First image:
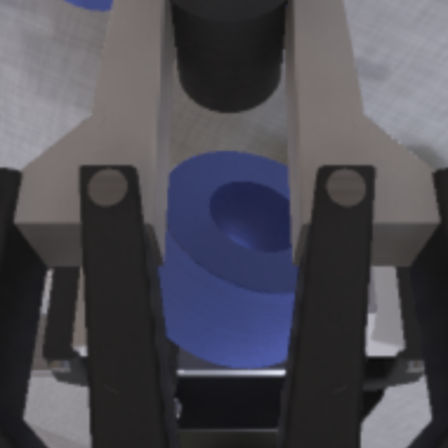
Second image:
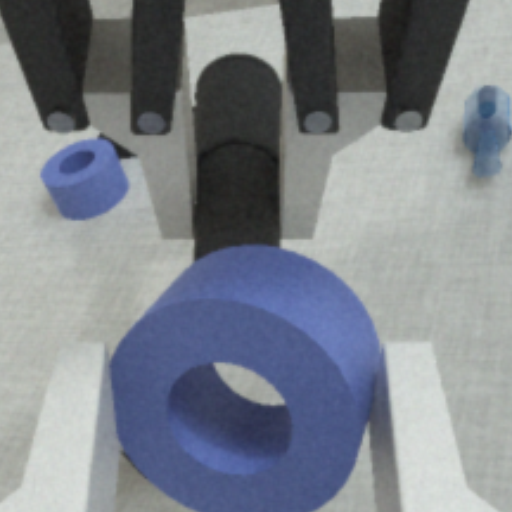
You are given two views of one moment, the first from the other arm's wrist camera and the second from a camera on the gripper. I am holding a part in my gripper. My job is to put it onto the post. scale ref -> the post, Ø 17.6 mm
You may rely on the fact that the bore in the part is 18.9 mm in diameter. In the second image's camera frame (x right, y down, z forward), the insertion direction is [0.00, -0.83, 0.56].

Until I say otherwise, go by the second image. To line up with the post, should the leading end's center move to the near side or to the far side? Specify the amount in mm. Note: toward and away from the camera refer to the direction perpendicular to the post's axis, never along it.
Far side, 12 mm
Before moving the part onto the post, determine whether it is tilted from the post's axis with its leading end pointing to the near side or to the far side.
Far side
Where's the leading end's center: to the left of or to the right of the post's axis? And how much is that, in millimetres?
Right, 5 mm
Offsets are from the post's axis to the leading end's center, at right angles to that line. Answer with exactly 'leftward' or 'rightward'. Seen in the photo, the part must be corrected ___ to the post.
leftward
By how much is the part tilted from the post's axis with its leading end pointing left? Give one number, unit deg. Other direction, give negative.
-16.2
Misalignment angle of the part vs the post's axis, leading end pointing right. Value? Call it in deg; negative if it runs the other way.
16.2
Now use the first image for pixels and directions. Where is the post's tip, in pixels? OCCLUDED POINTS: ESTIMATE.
(229, 68)
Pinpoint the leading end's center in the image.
(256, 214)
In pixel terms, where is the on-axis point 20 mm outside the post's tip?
(230, 129)
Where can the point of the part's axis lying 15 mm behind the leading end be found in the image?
(234, 269)
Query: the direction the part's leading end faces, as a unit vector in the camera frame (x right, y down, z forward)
[0.28, -0.83, -0.47]
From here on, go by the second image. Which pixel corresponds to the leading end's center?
(265, 355)
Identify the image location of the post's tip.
(237, 263)
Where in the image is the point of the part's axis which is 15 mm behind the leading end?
(238, 402)
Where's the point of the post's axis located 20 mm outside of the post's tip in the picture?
(236, 341)
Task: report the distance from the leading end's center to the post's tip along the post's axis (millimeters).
32 mm
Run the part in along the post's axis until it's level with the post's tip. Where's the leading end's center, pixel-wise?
(263, 218)
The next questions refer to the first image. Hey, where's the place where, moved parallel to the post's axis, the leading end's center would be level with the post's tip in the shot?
(260, 129)
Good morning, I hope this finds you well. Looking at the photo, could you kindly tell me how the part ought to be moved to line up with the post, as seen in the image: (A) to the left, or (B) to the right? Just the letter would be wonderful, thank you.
A
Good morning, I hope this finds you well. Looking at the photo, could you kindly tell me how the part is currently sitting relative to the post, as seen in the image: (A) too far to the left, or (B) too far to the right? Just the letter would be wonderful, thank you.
B
